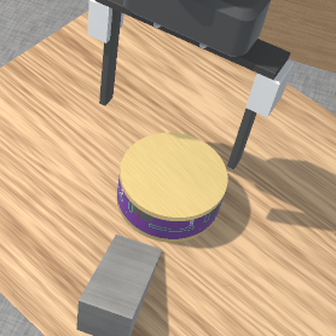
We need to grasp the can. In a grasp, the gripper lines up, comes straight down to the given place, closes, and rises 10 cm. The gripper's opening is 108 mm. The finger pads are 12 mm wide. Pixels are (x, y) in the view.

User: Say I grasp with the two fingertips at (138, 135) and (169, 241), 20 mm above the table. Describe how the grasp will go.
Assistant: It's held firmly, and lifts cleanly.
